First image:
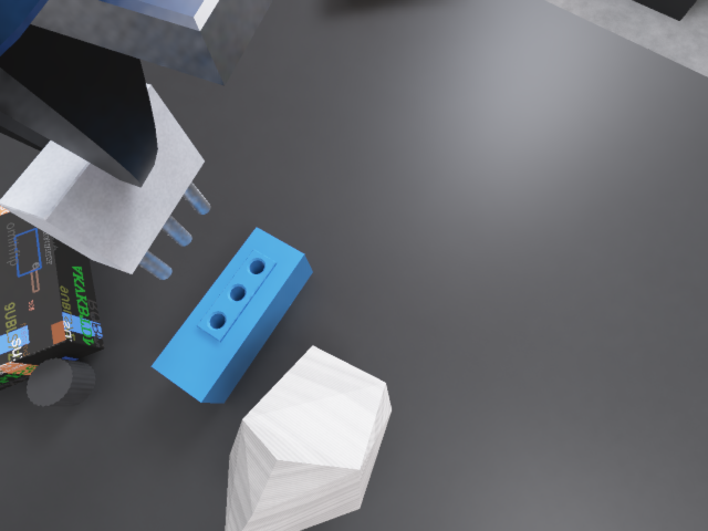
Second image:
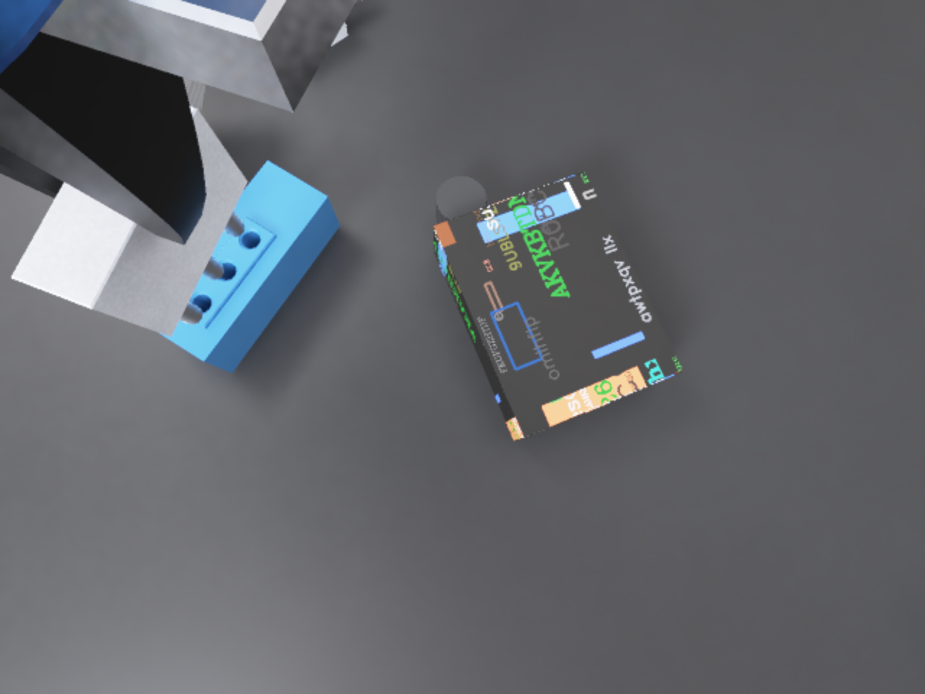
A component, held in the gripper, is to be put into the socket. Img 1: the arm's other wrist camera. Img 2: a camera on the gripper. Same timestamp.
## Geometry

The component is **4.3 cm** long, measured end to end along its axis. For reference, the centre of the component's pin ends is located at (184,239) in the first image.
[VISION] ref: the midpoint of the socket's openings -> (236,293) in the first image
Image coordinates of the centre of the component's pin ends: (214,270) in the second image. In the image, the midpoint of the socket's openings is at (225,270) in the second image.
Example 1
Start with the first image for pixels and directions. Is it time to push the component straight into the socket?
Not yet. Swing the component's back end 3° to the right and 4° toward the bottom of the picture, pivoting on its leading end. Roll it 11° clockwise, as seen from its back end. Shift the component 8.6 mm to the right and 10.0 mm toward the bottom of the picture. Then guide it straight in.
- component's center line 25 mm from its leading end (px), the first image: (133,191)
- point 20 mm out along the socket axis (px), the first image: (214,274)
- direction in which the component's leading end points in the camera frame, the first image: [0.11, 0.40, 0.91]
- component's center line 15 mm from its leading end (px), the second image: (186,249)
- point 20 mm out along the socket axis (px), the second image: (193,241)
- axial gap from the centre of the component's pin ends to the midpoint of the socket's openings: 25.3 mm
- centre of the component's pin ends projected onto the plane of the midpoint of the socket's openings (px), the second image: (252,302)
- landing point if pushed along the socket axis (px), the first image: (217,268)
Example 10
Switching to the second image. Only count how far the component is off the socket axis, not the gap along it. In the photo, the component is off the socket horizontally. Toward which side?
The right side
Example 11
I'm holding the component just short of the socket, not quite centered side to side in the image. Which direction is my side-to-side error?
Rightward.
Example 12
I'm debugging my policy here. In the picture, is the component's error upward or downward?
Downward
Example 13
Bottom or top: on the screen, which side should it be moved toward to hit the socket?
top
